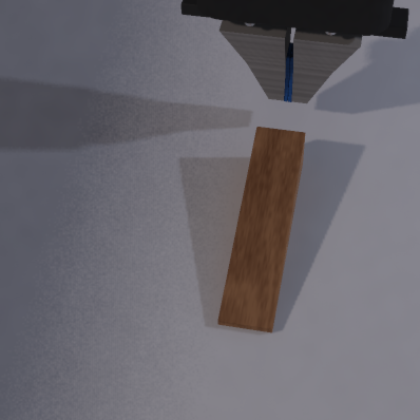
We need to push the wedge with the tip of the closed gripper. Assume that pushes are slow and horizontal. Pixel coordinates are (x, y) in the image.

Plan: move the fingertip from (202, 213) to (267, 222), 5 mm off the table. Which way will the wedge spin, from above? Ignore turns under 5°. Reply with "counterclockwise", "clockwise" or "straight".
counterclockwise

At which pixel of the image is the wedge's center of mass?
(268, 207)

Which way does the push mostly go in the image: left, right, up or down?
right
